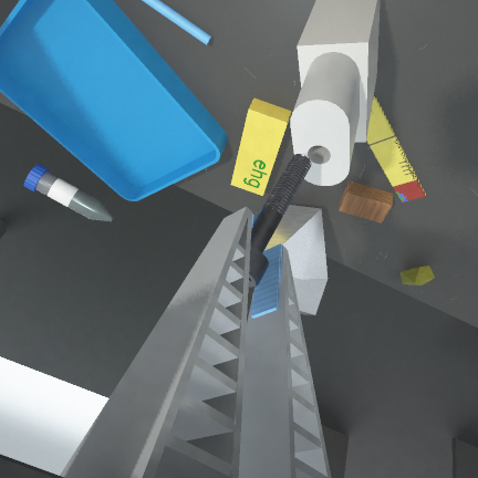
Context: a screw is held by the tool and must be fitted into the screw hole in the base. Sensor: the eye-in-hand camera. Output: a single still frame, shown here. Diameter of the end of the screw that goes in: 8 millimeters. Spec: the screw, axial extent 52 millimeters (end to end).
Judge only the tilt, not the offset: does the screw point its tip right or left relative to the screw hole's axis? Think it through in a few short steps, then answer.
Tip at (302, 161)
30 mm back along its center line: (266, 222)
If it were straight, that would be at (284, 219)
The difference has a component of 16.7 px left
At about 2.98 px/mm, that's 16.7 / 2.98 = 5.6 mm
Its back end leans asin(5.6 / 30) = 11° that way, so its tip points right
So: right
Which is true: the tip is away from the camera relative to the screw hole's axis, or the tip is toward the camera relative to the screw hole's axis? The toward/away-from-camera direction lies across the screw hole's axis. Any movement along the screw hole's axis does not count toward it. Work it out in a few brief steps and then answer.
Tip at (302, 161), screw hole at (319, 155)
Gap along the axis ≈ 9.4 mm
Pushed straight in, it lands at (306, 145)
Its miss has a component of 6.1 px toward the camera
Scale that way ≈ 2.05 px/mm
Offset = 6.1 / 2.05 = 3.0 mm
So: toward
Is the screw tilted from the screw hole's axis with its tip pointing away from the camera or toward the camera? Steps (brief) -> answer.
Tip at (302, 161)
30 mm back along its center line: (266, 222)
If it were straight, that would be at (284, 219)
The difference has a component of 9.6 px away from the camera
At about 1.93 px/mm, that's 9.6 / 1.93 = 5.0 mm
Its back end leans asin(5.0 / 30) = 10° that way, so its tip points toward the camera
So: toward
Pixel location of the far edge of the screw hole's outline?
(316, 163)
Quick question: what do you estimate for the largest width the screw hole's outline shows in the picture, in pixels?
23 px
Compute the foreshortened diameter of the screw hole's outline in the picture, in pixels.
18 px
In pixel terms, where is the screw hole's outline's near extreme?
(321, 146)
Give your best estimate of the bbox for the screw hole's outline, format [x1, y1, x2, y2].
[307, 145, 330, 164]
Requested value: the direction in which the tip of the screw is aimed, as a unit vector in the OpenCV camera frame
[0.45, -0.78, 0.44]
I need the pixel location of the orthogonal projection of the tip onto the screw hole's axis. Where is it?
(314, 170)
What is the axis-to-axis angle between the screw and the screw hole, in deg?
14°
